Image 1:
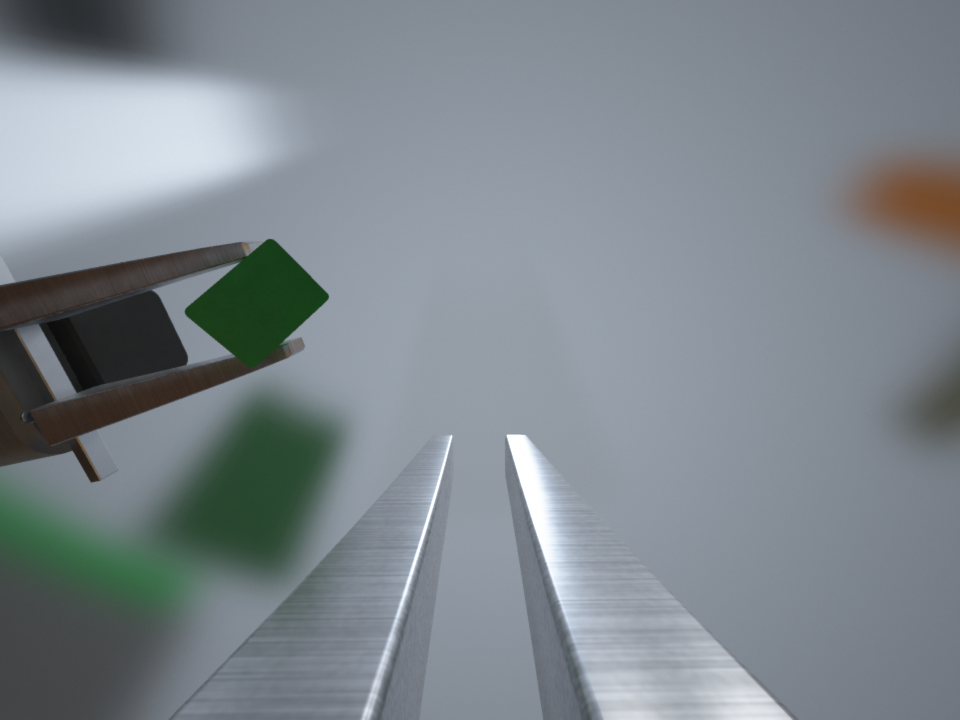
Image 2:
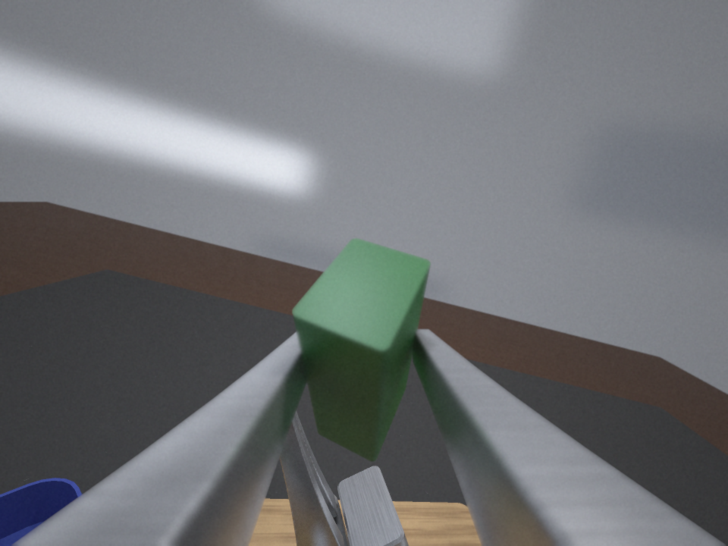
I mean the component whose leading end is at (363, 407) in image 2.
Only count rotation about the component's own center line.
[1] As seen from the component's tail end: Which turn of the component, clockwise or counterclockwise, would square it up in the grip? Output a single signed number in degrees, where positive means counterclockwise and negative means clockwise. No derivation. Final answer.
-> 25.9
